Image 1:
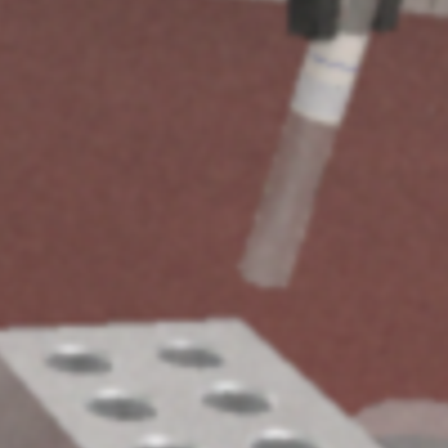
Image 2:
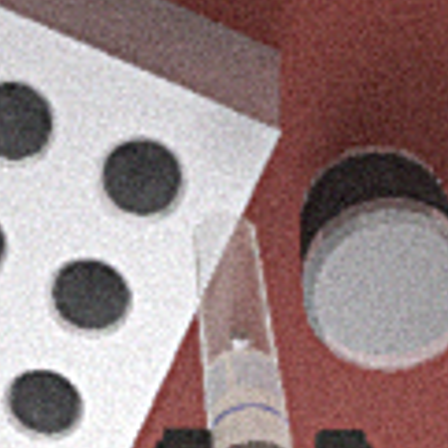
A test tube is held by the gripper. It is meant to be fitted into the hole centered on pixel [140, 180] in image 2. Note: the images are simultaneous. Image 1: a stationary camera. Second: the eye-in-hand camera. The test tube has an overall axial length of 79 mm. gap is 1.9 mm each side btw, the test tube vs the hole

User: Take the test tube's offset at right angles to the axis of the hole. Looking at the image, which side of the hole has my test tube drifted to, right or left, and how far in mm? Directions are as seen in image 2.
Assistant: Right, 16.2 mm
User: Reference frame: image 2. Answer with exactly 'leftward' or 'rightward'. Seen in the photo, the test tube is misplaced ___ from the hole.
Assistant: rightward
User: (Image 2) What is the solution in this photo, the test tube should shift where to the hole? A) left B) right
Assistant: A
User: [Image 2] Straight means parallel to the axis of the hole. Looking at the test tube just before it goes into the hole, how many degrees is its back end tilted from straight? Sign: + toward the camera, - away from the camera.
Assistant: -8°
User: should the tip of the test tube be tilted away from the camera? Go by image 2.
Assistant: yes
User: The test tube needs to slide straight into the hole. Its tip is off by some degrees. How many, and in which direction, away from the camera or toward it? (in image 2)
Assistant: 8 degrees, toward the camera.
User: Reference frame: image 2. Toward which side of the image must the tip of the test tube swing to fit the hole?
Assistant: Right
